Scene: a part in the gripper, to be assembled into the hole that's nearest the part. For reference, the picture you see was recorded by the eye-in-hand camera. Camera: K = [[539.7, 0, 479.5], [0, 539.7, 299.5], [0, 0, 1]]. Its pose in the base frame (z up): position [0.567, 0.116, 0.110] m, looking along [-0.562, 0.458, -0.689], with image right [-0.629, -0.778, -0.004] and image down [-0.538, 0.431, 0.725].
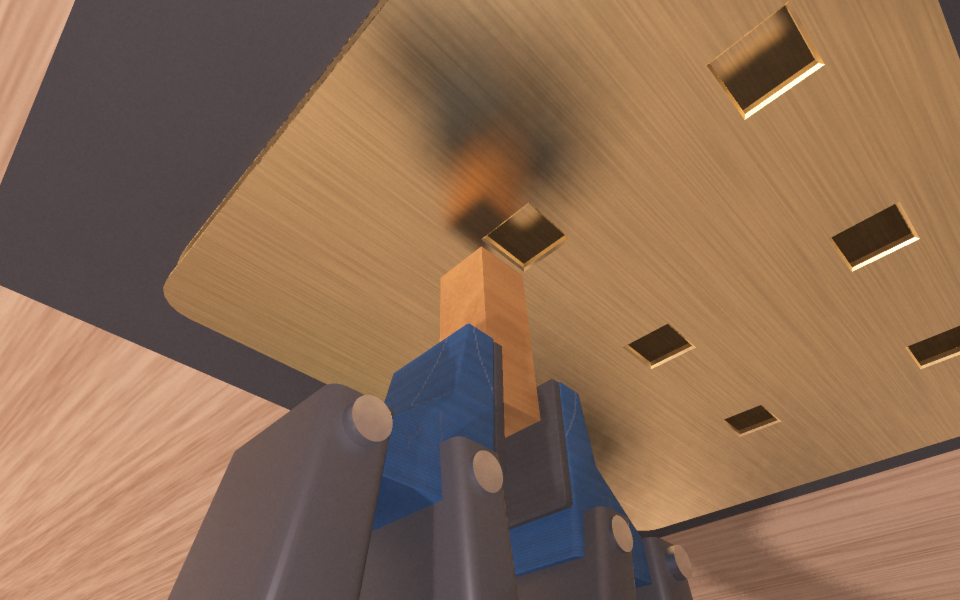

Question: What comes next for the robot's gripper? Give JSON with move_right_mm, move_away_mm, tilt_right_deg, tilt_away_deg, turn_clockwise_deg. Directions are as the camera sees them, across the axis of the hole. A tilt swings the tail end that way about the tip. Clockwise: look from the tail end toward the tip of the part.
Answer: {"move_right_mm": 8.7, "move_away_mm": -2.2, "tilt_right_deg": -2, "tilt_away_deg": -2, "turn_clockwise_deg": 0}
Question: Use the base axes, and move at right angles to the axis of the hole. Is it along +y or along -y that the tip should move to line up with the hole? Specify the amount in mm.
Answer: 8 mm -y
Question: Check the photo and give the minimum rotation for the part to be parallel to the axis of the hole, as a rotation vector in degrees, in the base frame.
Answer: [0, 3, 0]
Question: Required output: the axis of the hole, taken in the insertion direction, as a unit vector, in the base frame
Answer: [0.00, 0.00, -1.00]
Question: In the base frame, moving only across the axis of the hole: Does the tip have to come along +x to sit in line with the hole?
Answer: No
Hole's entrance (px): [526, 239]
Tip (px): [481, 276]
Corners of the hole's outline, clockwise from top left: [484, 239], [528, 205], [568, 239], [524, 269]
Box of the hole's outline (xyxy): [484, 205, 568, 269]
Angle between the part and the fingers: 3.3 degrees
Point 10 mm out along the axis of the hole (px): [529, 275]
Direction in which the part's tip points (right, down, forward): [-0.04, -0.75, 0.66]
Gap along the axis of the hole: 7 mm
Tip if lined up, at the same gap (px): [528, 265]
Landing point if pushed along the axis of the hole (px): [481, 249]
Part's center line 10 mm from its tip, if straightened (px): [481, 316]
